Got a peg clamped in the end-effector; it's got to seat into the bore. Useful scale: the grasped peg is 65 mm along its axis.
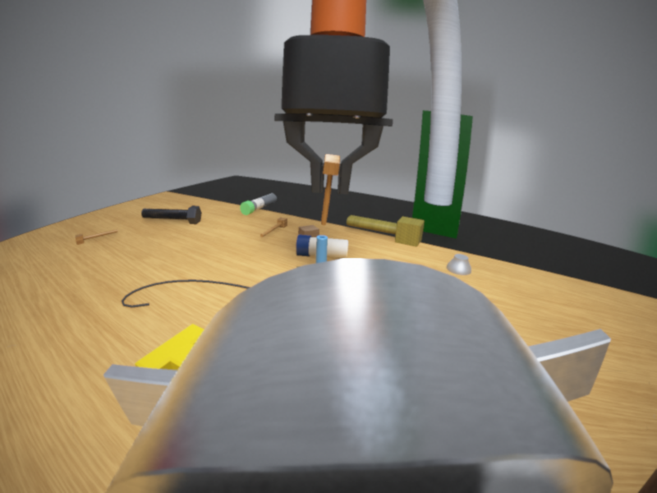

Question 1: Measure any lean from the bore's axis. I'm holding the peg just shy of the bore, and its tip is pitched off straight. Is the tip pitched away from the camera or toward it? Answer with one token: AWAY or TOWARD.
AWAY

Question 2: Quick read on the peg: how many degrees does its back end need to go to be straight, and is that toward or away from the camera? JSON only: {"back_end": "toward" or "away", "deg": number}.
{"back_end": "away", "deg": 23}

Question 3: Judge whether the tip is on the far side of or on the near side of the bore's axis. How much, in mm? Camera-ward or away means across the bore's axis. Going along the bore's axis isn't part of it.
Hard to tell from this view: somewhere between 9.0 mm to the near side and 2.0 mm to the far side. A closer look or another angle would help.

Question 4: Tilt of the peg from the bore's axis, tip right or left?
Left

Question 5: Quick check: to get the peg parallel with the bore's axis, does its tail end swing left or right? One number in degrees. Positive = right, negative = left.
-4

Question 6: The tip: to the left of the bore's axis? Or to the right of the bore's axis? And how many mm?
Right, 0.7 mm

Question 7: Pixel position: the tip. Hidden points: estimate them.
(323, 223)

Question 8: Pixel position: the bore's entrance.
(322, 237)

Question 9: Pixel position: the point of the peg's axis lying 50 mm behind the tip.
(330, 175)

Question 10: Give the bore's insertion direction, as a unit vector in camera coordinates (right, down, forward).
[-0.04, 0.93, 0.36]

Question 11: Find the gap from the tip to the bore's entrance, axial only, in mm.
12.4 mm

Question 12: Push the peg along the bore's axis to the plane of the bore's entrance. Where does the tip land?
(323, 237)

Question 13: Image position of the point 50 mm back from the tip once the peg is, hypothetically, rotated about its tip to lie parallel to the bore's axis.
(325, 166)

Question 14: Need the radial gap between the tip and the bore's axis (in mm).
0.8 mm
